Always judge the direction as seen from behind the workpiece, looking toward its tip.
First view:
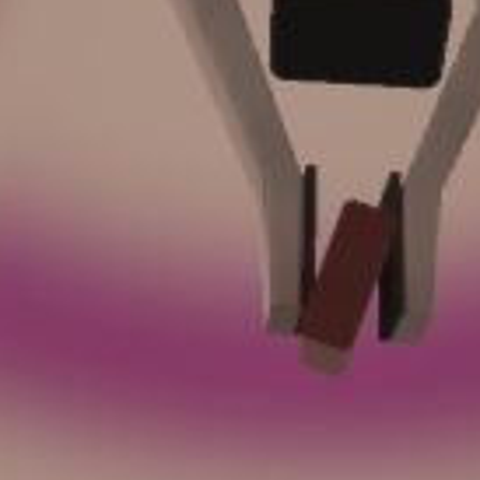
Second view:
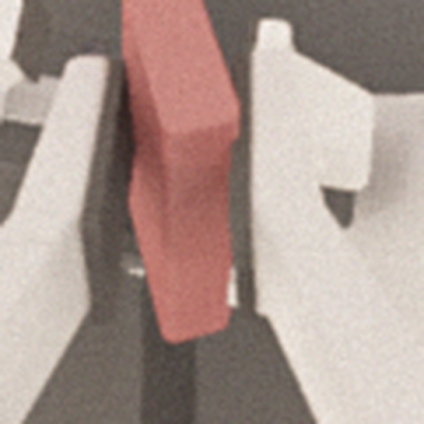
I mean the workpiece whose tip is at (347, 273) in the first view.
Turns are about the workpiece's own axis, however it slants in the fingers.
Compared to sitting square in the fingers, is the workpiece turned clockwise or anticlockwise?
Anticlockwise
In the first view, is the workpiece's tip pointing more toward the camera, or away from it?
Toward
